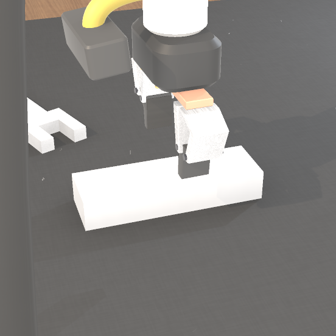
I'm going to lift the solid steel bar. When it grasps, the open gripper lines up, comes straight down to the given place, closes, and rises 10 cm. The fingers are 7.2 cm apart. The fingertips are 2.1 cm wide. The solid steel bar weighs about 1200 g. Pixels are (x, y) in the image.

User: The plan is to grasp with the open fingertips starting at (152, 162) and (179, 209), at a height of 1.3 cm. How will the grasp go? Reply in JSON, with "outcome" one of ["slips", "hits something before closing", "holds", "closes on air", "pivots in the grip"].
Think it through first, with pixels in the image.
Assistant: Way in: clear.
The fingers overlap it by 1.1 cm from their tips.
Width at the pads: 4.3 cm
Once gripped, the pads press on it head-on.
Weight: about 1200 g
Center of mass: (167, 185), 0.2 cm horizontally from the middle of where it's gripped
The pads can hold that.
Answer: {"outcome": "holds"}
